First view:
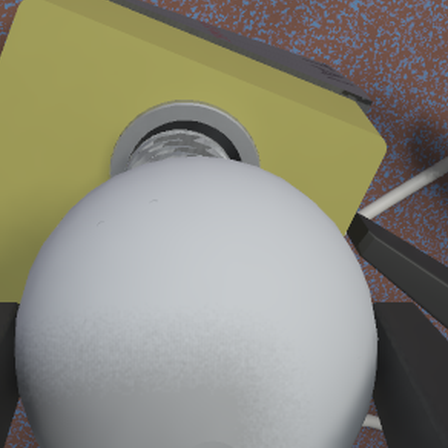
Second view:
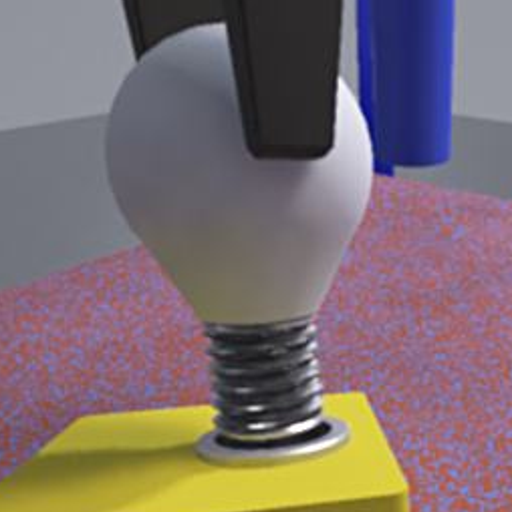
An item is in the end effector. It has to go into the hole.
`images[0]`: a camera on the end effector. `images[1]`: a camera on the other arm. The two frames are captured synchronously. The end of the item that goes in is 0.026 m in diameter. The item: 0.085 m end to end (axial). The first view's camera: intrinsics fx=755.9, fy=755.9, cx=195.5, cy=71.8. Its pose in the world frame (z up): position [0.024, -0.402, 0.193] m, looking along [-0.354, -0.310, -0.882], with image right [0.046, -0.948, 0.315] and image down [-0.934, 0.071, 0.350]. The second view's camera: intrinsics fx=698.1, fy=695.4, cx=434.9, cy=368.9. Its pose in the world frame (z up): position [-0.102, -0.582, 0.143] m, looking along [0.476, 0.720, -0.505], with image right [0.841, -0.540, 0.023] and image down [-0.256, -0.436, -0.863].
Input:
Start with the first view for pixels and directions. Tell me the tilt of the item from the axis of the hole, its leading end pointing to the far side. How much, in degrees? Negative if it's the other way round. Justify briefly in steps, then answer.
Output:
If it were straight, the item would be seen about 22° from end-on
It's seen about 24° from end-on
Its back end leans 24 - 22 = 2° to the far side, so its leading end points to the near side
Answer: -2
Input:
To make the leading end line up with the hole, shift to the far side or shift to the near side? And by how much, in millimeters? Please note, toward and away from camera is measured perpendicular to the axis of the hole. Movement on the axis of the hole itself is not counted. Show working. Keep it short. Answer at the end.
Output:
The first view: leading end at [179, 180], hole at [185, 176]
The second view: leading end at [270, 422], hole at [274, 432]
Let g be the gap along the axis, d the offset away from the first view's camera, and s the offset to the right in the first view
s ≈ -1.3 mm
In the first view it looks 1.0 mm out along the axis: 0.37 g + 0.93 d + 0.01 s = 1.0
In the second view it looks 2.4 mm out along the axis: 0.97 g - 0.08 d - 0.25 s = 2.4
Solving: g = 2.2 mm, d = 0.2 mm
Answer: Near side, 0.2 mm
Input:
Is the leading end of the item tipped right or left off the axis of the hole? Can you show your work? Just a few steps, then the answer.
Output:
Leading end at [179, 180]
50 mm back along its center line: [192, 304]
If it were straight, that would be at [172, 297]
The difference has a component of 20.4 px right
At about 6.17 px/mm, that's 20.4 / 6.17 = 3.3 mm
Its back end leans asin(3.3 / 50) = 4° that way, so its leading end points left
Answer: Left
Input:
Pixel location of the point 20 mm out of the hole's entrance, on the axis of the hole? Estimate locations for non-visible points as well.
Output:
[183, 212]
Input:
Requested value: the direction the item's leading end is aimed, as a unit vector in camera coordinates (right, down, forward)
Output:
[-0.06, -0.26, 0.96]
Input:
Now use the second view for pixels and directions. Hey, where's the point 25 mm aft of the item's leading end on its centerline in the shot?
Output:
[260, 317]
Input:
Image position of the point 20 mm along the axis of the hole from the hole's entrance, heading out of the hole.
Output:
[266, 348]
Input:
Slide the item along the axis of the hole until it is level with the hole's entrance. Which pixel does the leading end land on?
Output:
[271, 431]
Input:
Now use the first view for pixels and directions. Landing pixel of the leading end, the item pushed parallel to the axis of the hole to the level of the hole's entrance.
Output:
[179, 177]
